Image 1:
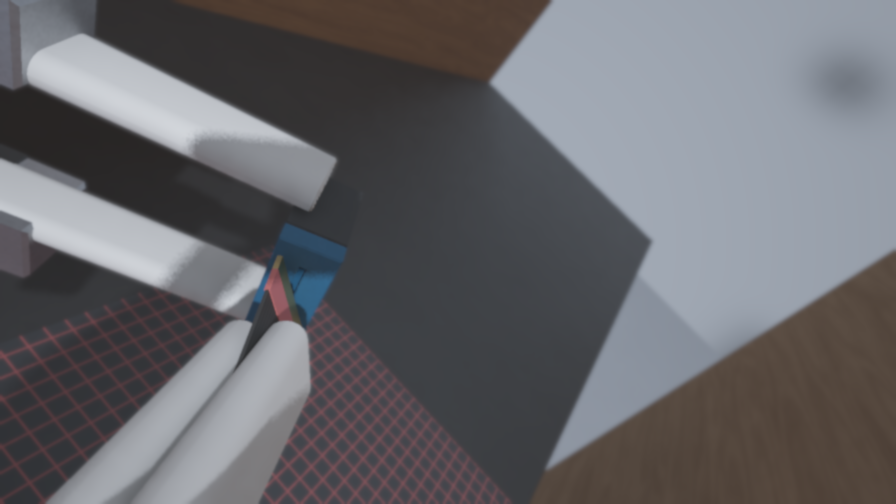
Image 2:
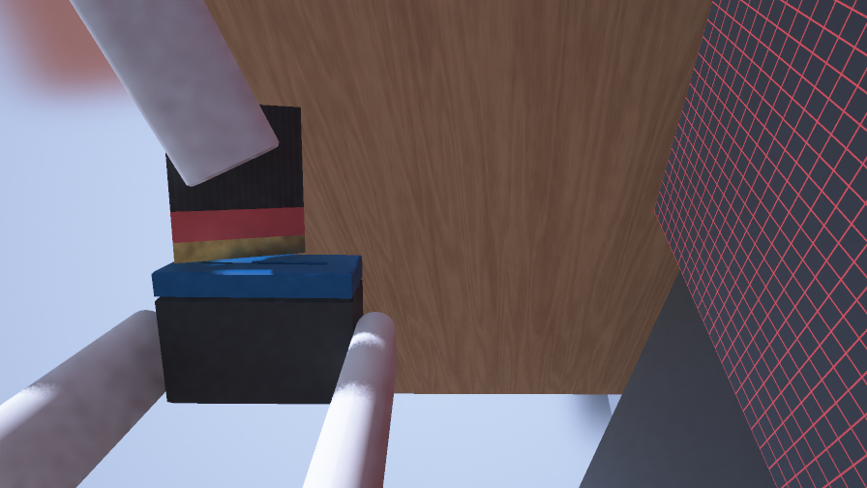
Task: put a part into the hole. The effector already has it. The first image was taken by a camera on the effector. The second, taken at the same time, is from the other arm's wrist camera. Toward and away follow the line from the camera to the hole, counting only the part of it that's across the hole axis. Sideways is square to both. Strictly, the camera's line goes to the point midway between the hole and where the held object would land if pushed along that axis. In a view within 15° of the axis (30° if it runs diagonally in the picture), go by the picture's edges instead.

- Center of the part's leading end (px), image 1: (290, 295)
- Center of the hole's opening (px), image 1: (286, 302)
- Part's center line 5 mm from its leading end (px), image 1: (285, 311)
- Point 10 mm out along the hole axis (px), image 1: (273, 335)
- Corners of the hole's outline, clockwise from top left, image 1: (298, 267), (305, 270), (275, 332), (268, 330)
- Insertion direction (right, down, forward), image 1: [0.03, -0.64, 0.77]
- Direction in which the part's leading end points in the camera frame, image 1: [0.00, -0.66, 0.75]
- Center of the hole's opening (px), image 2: (264, 262)
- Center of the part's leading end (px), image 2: (243, 257)
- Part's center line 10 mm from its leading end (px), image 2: (240, 209)
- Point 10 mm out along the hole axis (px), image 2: (261, 215)
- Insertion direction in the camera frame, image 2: [-0.01, 0.98, 0.21]
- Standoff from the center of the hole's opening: 1 mm
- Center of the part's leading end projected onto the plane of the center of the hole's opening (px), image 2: (243, 262)
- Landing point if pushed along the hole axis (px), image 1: (292, 291)

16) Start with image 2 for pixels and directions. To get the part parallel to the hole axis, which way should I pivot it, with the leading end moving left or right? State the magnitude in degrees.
1° right

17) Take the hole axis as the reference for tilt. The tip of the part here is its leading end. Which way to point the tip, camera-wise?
Away from the camera.

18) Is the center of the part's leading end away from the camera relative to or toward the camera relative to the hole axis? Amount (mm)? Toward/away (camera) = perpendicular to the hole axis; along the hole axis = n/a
2 mm away

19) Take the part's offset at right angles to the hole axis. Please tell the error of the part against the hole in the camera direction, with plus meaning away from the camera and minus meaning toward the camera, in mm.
+2 mm

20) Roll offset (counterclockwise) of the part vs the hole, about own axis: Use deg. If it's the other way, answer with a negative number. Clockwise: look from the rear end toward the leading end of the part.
27
